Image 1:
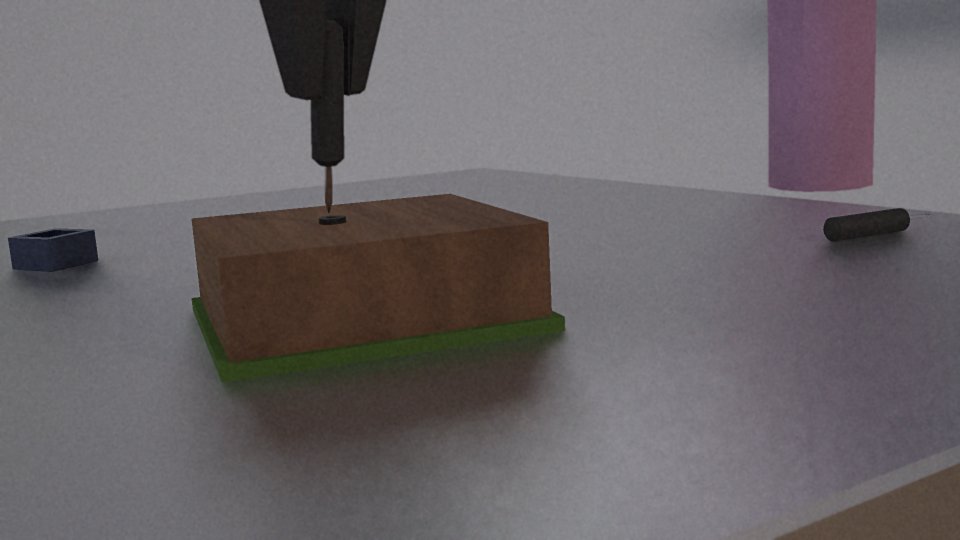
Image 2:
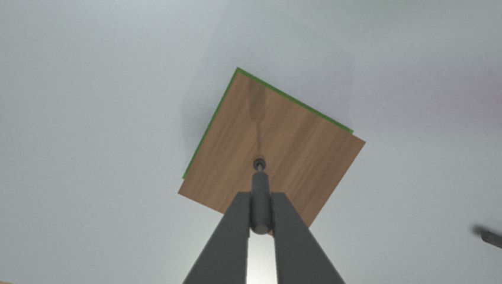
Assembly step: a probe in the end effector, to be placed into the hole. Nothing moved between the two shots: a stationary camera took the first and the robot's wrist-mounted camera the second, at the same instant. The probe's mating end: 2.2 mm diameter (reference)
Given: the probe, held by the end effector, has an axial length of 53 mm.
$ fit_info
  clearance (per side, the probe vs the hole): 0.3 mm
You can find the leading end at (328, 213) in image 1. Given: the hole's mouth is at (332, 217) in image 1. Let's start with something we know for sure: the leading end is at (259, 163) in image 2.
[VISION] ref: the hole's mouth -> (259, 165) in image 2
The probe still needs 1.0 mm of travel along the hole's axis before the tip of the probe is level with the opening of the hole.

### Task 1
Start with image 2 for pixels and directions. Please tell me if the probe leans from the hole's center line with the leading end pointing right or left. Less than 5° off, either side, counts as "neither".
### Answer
neither

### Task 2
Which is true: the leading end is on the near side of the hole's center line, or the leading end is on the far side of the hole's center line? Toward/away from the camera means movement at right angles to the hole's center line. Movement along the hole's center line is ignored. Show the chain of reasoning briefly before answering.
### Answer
Image 2: leading end at (259, 163), hole at (259, 165)
Image 1: leading end at (328, 213), hole at (332, 217)
Let g be the gap along the axis, d the offset away from image 2's camera, and s the offset to the right in image 2
s ≈ 0.2 mm
In image 2 it looks -0.9 mm out along the axis: 0.35 g + 0.94 d = -0.9
In image 1 it looks 1.2 mm out along the axis: 0.99 g - 0.09 d + 0.1 s = 1.2
Solving: g = 1.1 mm, d = -1.4 mm
So: Near side

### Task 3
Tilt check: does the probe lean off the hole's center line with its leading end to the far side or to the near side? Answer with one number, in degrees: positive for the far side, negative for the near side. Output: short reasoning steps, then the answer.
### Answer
Leading end at (259, 163)
50 mm back along its center line: (261, 224)
If it were straight, that would be at (266, 207)
The difference has a component of 16.3 px to the far side
At about 2.23 px/mm, that's 16.3 / 2.23 = 7.3 mm
Its rear end leans asin(7.3 / 50) = 8° that way, so its leading end points to the near side
So: -8
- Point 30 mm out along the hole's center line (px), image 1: (323, 110)
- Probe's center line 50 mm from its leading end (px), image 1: (326, 33)
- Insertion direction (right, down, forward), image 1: [0.05, 0.98, 0.20]
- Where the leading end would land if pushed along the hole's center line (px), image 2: (259, 163)
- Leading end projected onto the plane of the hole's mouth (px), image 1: (329, 217)

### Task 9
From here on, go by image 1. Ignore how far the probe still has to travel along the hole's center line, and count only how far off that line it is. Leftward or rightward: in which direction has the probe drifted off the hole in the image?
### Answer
Leftward

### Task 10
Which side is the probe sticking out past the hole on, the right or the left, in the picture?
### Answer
left

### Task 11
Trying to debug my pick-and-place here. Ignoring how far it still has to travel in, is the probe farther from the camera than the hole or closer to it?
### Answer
Farther

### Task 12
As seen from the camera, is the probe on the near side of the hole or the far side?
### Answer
far
